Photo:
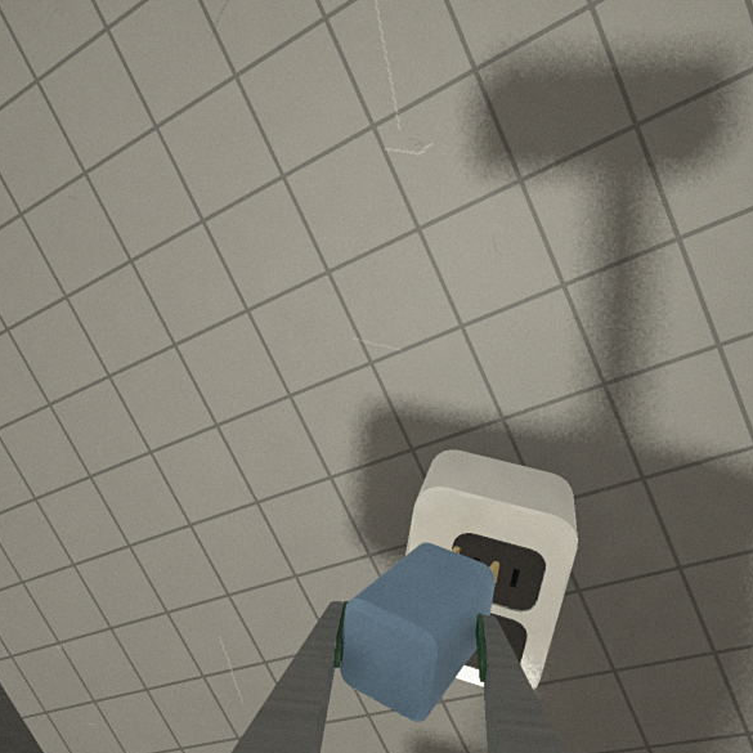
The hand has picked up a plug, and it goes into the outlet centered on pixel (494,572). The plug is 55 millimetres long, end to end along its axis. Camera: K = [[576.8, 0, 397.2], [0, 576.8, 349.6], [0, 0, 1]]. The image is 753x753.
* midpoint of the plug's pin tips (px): (476, 563)
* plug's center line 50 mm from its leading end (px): (392, 651)
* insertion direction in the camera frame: [0.24, -0.26, 0.94]
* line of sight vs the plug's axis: 33 degrees
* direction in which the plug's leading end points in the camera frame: [0.50, -0.08, 0.86]
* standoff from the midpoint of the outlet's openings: 8.9 mm
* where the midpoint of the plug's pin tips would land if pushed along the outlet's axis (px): (479, 546)
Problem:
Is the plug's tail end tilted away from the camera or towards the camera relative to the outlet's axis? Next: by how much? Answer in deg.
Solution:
towards, 7 degrees
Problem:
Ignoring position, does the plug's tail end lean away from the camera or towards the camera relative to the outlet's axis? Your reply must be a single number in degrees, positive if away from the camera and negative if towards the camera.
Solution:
-7
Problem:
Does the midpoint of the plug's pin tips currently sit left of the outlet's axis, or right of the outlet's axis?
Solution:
left
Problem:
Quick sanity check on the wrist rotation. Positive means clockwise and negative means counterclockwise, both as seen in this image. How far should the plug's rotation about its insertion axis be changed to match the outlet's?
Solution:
5°
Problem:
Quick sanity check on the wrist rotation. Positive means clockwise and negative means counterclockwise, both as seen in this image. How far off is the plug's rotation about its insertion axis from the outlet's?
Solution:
-5°
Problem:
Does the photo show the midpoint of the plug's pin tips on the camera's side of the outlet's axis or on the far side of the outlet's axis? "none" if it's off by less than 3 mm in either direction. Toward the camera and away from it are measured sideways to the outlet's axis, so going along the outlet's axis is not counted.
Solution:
camera's side
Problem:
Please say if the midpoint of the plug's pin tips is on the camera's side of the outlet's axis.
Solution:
yes
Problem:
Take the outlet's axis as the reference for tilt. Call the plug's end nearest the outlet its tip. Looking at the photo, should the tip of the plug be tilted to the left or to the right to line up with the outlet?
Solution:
To the left.
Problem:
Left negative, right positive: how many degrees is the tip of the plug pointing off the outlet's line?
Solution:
17°
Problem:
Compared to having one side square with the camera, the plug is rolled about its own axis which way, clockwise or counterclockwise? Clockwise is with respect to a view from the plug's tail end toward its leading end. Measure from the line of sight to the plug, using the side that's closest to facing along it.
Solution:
counterclockwise
